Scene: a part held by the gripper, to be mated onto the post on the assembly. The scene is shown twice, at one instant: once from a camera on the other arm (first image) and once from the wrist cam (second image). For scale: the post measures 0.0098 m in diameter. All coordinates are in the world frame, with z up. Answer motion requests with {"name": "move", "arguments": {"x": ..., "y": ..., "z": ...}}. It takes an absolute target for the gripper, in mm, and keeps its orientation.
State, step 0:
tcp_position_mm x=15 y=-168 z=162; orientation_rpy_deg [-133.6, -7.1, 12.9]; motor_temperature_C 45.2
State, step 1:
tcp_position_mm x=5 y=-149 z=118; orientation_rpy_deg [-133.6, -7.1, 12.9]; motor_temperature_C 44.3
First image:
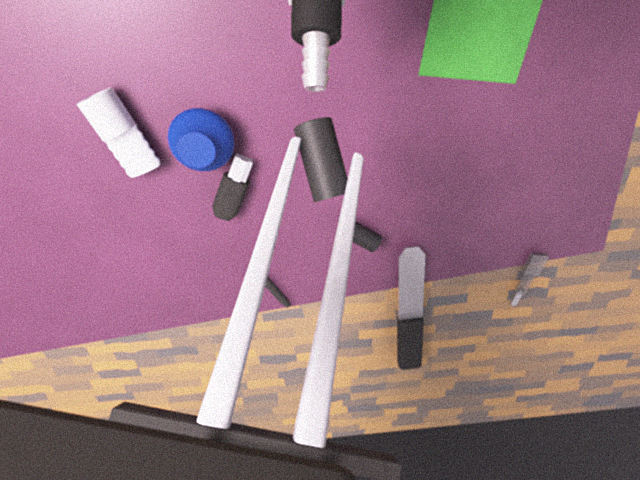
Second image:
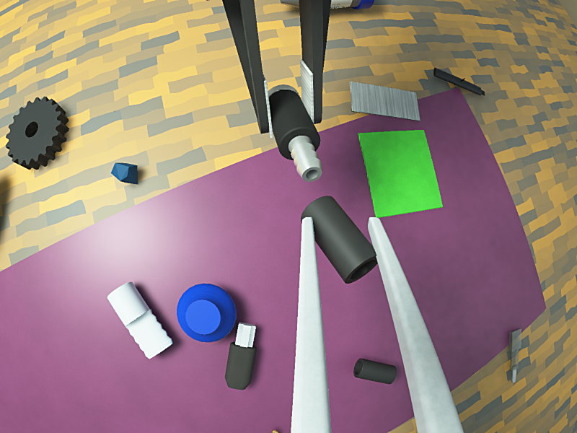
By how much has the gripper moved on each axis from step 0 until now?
x=-10 y=19 z=-44
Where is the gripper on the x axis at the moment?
5
